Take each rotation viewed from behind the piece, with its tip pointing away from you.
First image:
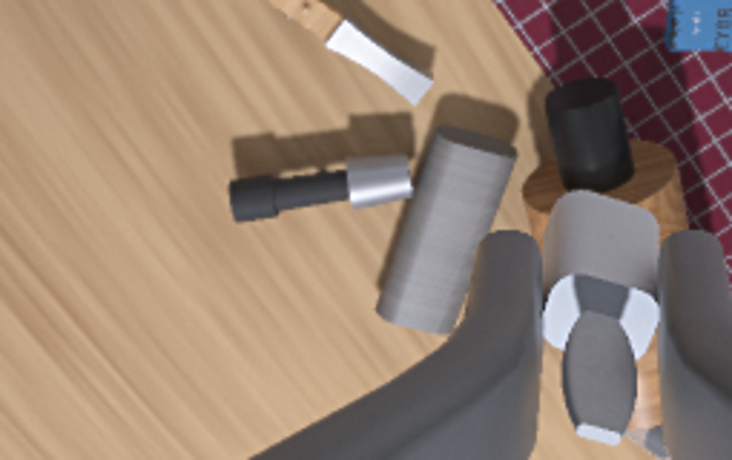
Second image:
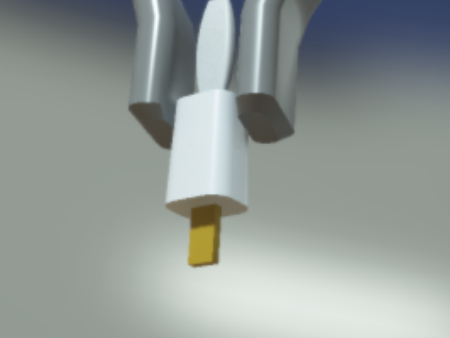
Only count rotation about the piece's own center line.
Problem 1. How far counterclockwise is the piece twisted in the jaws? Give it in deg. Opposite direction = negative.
-18

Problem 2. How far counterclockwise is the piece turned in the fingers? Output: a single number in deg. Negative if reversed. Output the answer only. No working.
-18
